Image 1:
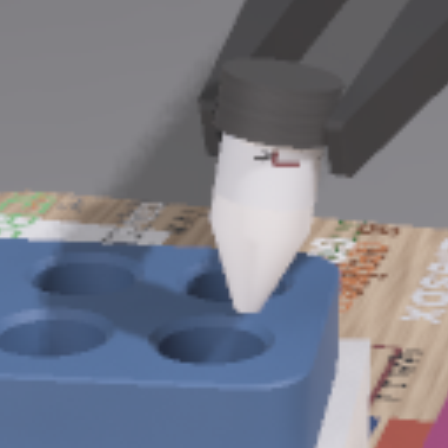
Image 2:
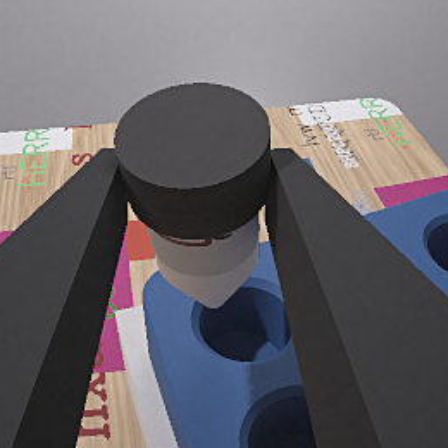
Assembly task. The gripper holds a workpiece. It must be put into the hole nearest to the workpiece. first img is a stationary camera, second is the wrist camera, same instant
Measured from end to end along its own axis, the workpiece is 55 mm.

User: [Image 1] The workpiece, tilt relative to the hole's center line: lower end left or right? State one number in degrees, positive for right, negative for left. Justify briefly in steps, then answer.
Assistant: Lower end at (246, 309)
50 mm back along its center line: (280, 95)
If it were straight, that would be at (250, 96)
The difference has a component of 30.2 px right
At about 4.62 px/mm, that's 30.2 / 4.62 = 6.5 mm
Its tail end leans asin(6.5 / 50) = 7° that way, so its lower end points left
Answer: -7
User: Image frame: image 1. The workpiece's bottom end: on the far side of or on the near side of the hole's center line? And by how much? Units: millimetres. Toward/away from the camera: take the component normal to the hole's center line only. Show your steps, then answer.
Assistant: Image 1: lower end at (246, 309), hole at (212, 339)
Image 2: lower end at (213, 298), hole at (246, 318)
Let g be the gap along the axis, d the offset away from image 1's camera, and s the offset to the right in image 1
s ≈ 7.6 mm
In image 1 it looks 6.5 mm out along the axis: 0.92 g + 0.39 d = 6.5
In image 2 it looks 4.0 mm out along the axis: 0.58 g - 0.67 d - 0.45 s = 4.0
Solving: g = 8.6 mm, d = -3.6 mm
Answer: Near side, 3.6 mm
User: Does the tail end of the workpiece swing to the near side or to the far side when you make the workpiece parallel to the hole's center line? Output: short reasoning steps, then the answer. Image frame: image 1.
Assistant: If it were straight, the workpiece would be seen about 68° from end-on
It's seen about 71° from end-on
Its tail end leans 71 - 68 = 3° to the far side, so its lower end points to the near side
Answer: Near side
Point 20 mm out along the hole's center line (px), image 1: (212, 256)
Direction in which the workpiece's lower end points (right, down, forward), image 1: [-0.19, 0.96, 0.19]
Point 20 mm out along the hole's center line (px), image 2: (252, 267)
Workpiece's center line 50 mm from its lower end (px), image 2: (194, 150)
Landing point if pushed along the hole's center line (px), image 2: (213, 318)
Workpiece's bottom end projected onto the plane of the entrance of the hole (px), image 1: (246, 345)
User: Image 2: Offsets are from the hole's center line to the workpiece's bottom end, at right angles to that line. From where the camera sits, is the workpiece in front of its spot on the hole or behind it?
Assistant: in front
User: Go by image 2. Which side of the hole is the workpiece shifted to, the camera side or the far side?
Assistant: The camera side, 0.9 mm.
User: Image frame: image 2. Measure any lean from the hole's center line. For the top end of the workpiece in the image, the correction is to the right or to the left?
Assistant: right
